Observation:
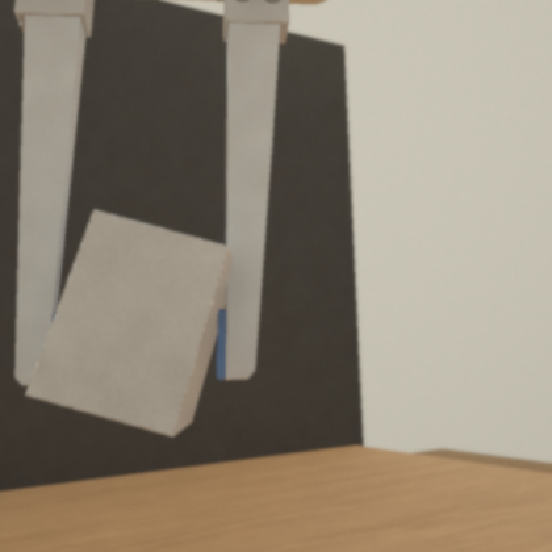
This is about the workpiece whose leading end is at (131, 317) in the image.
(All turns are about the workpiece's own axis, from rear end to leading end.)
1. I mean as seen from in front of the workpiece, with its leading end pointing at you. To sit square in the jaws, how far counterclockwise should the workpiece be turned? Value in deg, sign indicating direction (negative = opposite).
16
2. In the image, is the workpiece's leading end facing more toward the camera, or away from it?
toward
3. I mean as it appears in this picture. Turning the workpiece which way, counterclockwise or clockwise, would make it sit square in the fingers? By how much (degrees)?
16 degrees counterclockwise
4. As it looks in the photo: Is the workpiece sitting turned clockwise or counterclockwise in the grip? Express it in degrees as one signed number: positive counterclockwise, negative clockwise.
-16
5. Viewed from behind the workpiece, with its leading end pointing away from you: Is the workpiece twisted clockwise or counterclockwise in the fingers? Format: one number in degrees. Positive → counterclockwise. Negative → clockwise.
16
